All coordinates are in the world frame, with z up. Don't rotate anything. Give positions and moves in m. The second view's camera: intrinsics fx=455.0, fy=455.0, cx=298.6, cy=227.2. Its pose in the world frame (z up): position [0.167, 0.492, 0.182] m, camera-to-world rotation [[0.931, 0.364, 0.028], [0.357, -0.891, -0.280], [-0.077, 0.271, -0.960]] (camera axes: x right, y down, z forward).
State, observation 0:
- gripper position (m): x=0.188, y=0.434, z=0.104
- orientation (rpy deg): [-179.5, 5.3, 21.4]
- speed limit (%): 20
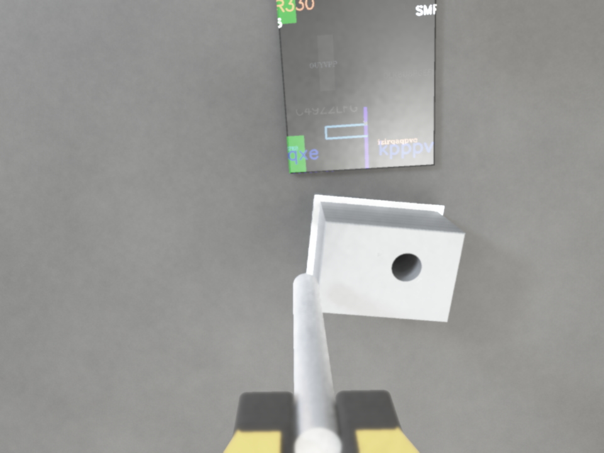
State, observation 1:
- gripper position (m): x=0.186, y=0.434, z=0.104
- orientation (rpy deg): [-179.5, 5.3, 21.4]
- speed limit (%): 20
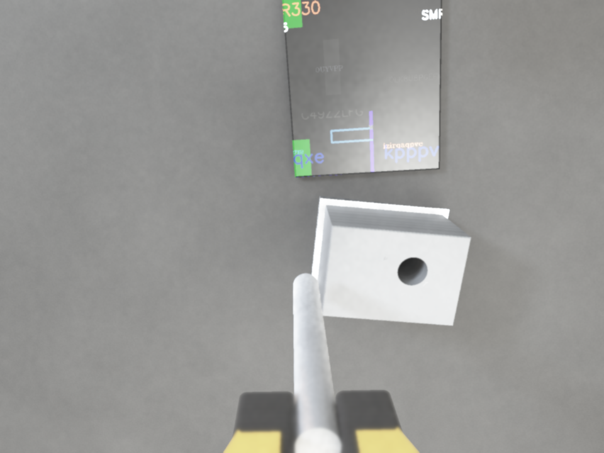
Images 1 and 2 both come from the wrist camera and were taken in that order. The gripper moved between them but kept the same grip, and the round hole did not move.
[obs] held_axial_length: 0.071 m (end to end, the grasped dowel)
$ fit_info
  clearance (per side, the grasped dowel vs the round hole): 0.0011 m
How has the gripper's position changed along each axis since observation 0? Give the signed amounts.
x=-0.002, y=0.000, z=0.000
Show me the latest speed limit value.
20%
